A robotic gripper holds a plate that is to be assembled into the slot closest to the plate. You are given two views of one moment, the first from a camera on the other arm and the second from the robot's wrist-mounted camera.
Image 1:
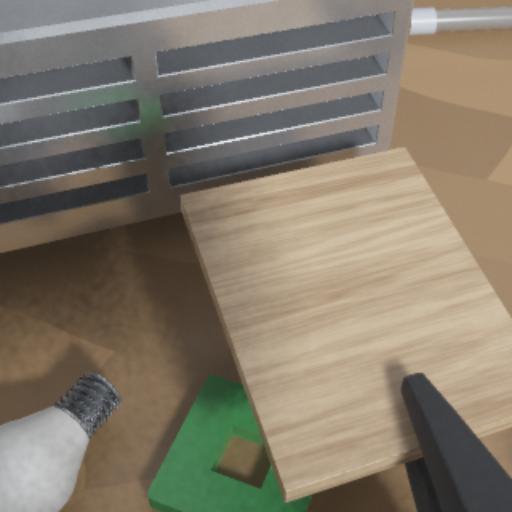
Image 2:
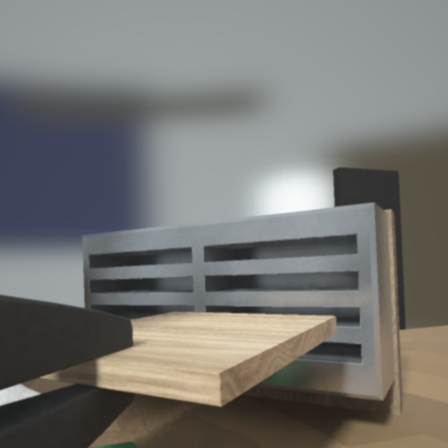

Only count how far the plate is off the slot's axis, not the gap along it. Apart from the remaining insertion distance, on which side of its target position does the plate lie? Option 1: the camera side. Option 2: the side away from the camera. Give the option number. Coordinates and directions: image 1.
1
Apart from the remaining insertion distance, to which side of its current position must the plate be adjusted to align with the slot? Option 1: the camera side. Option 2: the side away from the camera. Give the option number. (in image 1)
2
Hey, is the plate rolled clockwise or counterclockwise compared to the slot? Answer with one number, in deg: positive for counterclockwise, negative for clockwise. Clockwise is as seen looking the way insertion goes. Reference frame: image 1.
0
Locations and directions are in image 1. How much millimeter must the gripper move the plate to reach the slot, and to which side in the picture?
3 mm to the right
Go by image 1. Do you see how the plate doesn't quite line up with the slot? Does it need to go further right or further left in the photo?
It needs to go further right.
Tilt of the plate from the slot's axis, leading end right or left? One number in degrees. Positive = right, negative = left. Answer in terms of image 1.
0
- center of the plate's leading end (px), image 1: [296, 176]
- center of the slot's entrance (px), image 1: [278, 121]
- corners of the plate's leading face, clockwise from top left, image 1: [179, 194], [404, 146], [401, 160], [180, 209]
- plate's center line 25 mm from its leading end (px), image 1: [326, 239]
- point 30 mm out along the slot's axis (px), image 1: [311, 187]
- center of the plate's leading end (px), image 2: [246, 321]
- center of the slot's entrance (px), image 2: [275, 315]
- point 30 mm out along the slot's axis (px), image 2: [247, 323]
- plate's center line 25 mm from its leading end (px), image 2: [217, 330]
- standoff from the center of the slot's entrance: 25 mm
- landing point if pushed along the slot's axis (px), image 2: [269, 315]
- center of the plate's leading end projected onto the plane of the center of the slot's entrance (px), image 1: [269, 123]
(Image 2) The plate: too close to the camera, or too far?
Too far
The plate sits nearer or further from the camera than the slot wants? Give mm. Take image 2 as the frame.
Further, 3 mm.
